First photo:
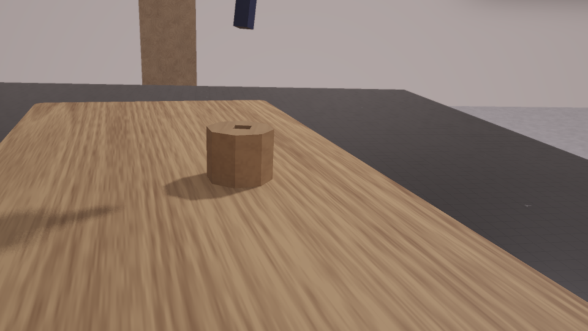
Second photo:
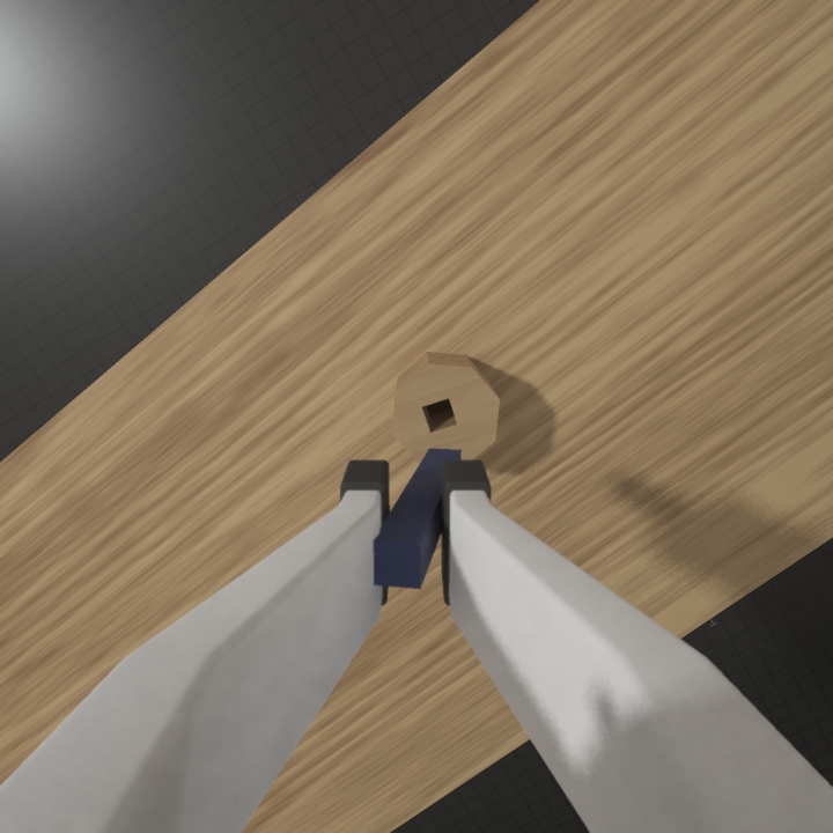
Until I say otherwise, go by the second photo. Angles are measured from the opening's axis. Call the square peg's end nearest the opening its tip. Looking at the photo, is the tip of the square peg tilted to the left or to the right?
To the right.
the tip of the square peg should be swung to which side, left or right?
left
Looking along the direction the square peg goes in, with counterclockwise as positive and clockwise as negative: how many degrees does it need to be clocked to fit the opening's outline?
18°
